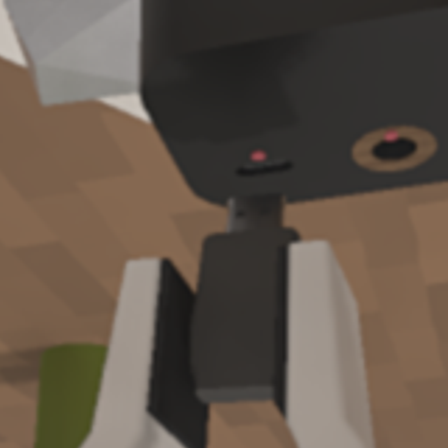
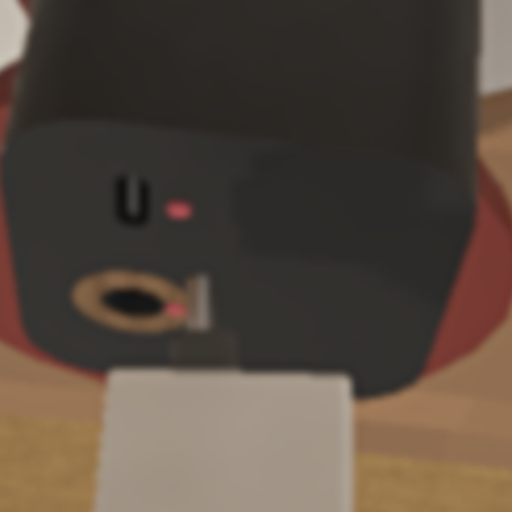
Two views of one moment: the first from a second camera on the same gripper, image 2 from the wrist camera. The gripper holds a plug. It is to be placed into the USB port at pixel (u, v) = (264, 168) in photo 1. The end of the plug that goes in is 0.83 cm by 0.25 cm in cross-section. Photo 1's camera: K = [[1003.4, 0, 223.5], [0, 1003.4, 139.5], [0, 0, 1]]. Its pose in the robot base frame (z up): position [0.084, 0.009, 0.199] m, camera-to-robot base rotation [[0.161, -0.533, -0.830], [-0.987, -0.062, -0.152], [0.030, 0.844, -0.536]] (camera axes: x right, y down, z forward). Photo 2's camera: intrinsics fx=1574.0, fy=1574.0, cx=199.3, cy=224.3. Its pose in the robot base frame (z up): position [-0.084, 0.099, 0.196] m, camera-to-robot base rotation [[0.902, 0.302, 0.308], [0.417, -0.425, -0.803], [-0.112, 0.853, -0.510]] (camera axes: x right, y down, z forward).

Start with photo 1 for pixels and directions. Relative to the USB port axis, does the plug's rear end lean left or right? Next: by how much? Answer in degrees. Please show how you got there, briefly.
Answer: Leading end at [257, 199]
30 mm back along its center line: [238, 393]
If it were straight, that would be at [268, 406]
The difference has a component of 28.6 px left
At about 8.0 px/mm, that's 28.6 / 8.0 = 3.6 mm
Its rear end leans asin(3.6 / 30) = 7° that way, so its leading end points right
Answer: left, 7°
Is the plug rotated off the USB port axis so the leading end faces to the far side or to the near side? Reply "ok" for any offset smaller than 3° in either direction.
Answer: far side
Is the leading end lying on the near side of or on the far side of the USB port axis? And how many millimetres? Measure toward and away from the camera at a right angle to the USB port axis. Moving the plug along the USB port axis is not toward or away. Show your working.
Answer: Photo 1: leading end at [257, 199], USB port at [264, 168]
Photo 2: leading end at [201, 300], USB port at [131, 202]
Let g be the gap along the axis, d the offset away from photo 1's camera, and s the offset to the right in photo 1
s ≈ -1.3 mm
In photo 1 it looks 4.3 mm out along the axis: 0.86 g + 0.51 d = 4.3
In photo 2 it looks 7.5 mm across the axis (right is positive): -1.0 d - 0.09 s = 7.5
Solving: g = 9.4 mm, d = -7.4 mm
Answer: near side, 7.4 mm
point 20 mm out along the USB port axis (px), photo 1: [271, 288]
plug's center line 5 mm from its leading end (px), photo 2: [204, 347]
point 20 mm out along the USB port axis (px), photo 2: [100, 398]
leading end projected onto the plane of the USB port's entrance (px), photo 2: [212, 211]
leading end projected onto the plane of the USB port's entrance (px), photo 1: [254, 143]
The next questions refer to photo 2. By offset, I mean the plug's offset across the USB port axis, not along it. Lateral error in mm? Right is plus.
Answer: 7.5 mm
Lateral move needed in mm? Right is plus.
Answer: -7.5 mm
